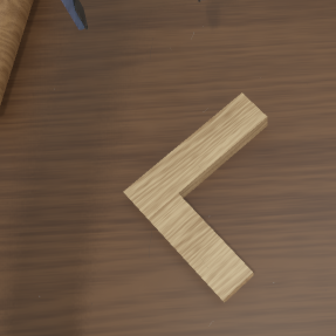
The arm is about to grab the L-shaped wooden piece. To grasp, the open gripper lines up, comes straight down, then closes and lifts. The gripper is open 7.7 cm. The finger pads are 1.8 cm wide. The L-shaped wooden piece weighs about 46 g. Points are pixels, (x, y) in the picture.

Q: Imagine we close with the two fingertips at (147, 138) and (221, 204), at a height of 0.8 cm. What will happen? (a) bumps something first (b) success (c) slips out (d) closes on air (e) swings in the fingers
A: b
